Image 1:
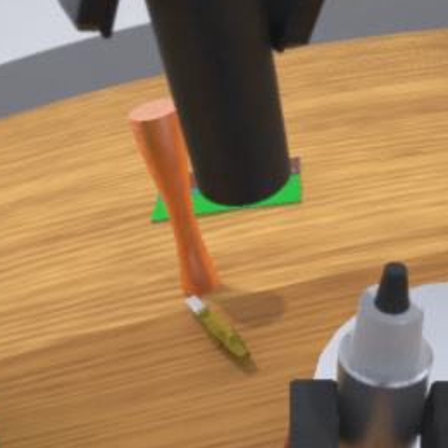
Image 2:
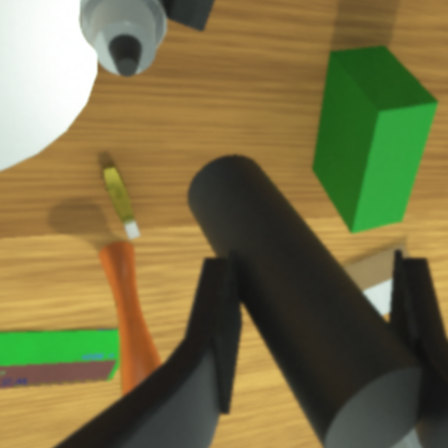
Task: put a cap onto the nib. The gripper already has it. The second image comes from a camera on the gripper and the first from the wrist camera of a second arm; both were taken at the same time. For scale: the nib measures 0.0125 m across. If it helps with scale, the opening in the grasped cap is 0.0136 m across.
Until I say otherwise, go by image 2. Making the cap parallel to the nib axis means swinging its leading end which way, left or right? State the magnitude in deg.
right, 11°

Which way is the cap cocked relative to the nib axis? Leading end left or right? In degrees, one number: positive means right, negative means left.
-11

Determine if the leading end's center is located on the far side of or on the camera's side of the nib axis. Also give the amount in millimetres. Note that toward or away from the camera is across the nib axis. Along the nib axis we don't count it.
far side, 26 mm

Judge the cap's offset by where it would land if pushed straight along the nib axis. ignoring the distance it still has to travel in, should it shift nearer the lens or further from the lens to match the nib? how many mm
nearer the lens, 26 mm

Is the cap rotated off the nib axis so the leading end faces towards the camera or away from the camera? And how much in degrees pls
away, 6°
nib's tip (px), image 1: [395, 268]
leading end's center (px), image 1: [243, 175]
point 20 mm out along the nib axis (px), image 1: [407, 160]
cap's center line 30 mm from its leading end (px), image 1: [210, 24]
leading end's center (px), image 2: [226, 189]
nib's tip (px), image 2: [127, 67]
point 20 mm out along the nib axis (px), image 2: [132, 129]
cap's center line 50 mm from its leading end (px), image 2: [352, 374]
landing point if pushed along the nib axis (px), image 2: [219, 163]
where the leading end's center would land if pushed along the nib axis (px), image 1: [246, 217]

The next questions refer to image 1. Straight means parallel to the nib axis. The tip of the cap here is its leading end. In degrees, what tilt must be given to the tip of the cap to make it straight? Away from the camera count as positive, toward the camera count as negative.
-11°

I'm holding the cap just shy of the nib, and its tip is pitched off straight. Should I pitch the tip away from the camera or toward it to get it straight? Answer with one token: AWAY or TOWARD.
TOWARD
